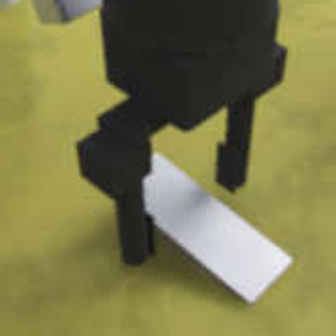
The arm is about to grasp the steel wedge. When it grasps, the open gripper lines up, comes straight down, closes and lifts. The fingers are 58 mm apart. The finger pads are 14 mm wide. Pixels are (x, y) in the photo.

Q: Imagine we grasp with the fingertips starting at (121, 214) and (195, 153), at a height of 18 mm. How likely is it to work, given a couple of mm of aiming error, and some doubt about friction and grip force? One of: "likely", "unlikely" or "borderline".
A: borderline
